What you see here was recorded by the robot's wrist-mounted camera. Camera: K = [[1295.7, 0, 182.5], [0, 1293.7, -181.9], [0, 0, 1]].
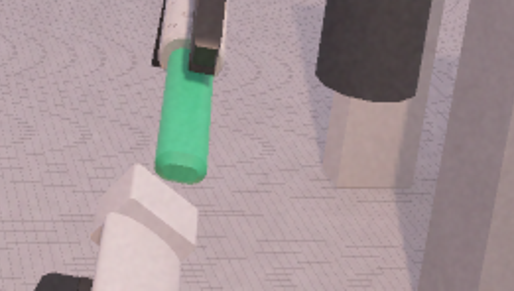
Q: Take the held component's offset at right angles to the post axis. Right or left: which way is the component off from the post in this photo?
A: It's off to the left.
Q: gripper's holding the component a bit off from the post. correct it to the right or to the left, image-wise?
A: to the right
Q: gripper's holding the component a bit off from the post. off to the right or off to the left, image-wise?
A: to the left
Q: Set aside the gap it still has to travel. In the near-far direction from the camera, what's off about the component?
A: It's too near the camera.
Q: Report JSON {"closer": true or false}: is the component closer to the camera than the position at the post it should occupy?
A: {"closer": true}
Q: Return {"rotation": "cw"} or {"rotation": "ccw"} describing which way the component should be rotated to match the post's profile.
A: {"rotation": "ccw"}
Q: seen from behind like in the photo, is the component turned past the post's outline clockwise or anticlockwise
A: clockwise
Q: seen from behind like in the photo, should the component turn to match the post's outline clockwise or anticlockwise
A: anticlockwise
